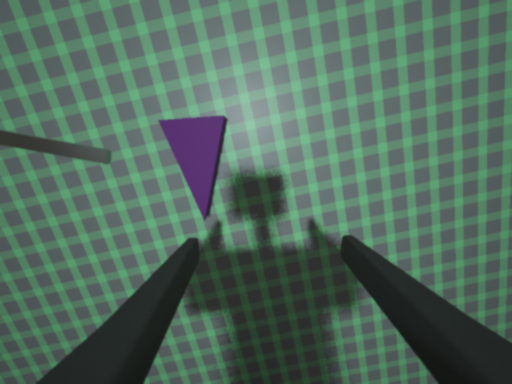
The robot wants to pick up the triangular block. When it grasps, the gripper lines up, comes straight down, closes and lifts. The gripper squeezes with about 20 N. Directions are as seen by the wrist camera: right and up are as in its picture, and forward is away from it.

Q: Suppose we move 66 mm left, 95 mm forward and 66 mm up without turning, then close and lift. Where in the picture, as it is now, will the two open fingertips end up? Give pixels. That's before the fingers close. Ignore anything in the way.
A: (158, 158) and (239, 158)

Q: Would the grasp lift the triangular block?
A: Yes
